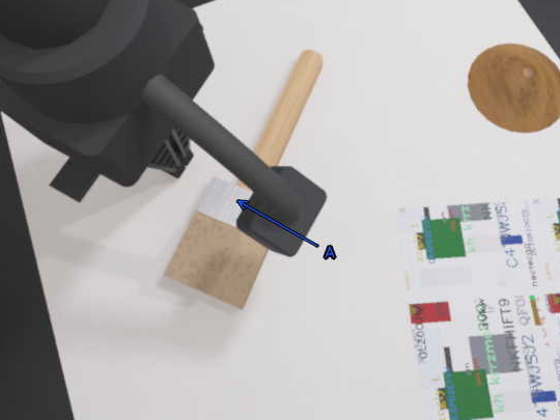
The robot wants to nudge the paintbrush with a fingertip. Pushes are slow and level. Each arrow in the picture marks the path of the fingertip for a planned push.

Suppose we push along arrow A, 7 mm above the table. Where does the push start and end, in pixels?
From (317, 245) to (238, 201)

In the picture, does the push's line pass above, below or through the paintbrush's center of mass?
Below it

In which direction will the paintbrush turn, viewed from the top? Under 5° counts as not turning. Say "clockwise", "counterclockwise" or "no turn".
clockwise
